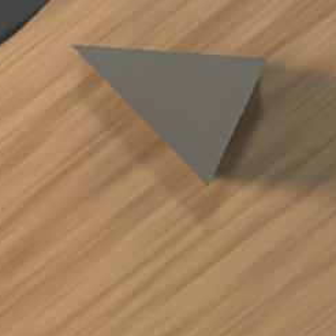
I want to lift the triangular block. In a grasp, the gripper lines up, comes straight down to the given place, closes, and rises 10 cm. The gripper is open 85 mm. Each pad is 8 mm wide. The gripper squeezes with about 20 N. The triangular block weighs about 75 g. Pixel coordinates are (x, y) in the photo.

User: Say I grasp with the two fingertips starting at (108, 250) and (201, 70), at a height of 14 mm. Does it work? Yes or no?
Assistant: No
